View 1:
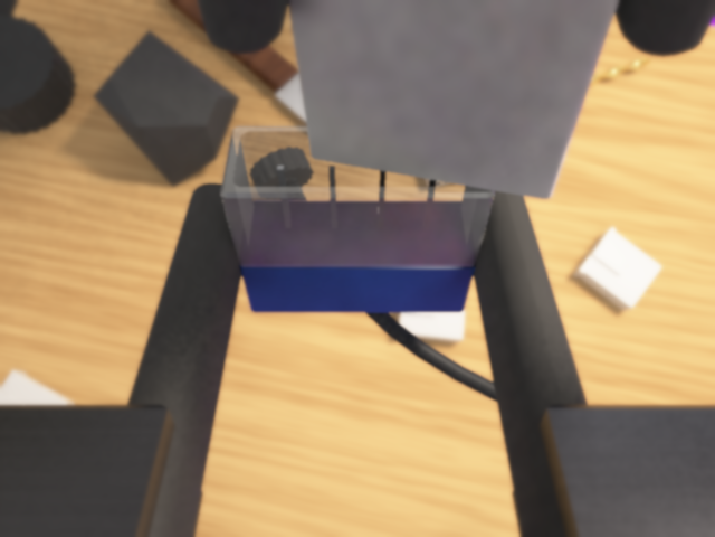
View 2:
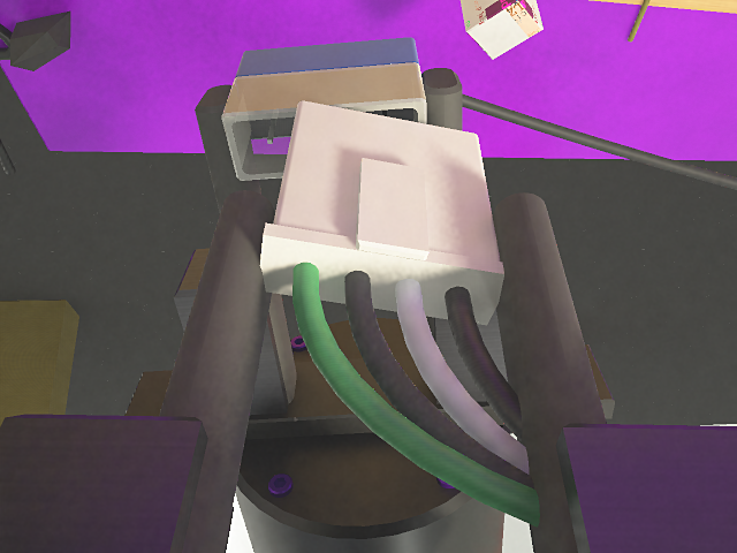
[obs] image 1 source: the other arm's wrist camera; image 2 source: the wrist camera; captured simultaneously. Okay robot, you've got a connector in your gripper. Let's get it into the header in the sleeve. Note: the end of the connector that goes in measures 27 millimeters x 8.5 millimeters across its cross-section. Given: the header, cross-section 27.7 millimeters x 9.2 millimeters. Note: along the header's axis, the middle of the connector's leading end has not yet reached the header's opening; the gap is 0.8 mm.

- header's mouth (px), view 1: (357, 158)
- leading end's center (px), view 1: (433, 153)
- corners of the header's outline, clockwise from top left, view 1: (241, 131), (473, 131), (483, 186), (231, 186)
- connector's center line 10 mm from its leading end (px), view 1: (439, 81)
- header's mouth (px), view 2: (327, 142)
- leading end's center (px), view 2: (384, 140)
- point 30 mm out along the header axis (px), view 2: (318, 273)
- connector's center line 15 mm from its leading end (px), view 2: (383, 203)
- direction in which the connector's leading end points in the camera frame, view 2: [0.02, -0.71, 0.70]
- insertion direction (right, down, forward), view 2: [-0.01, -0.67, 0.74]
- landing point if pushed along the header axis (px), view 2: (384, 138)
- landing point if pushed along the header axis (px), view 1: (432, 158)
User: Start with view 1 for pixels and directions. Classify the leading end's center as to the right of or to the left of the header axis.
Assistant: right
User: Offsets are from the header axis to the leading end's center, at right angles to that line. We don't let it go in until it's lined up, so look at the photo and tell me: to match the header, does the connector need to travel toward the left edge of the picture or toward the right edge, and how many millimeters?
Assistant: Toward the left edge, 9 mm
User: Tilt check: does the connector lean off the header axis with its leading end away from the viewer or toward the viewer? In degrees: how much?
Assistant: away, 3°
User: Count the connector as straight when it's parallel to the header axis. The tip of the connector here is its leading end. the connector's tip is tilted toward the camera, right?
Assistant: no
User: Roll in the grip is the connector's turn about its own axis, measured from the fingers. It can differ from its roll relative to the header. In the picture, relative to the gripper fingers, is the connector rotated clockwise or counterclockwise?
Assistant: It's rotated clockwise.
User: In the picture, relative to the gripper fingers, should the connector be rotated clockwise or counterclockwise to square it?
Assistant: It should be rotated counterclockwise.
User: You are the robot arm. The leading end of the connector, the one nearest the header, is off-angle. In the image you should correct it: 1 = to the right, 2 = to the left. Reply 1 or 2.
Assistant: 2
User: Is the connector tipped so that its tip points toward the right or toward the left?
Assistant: Its tip points toward the right.
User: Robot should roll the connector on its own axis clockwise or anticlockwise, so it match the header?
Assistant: anticlockwise
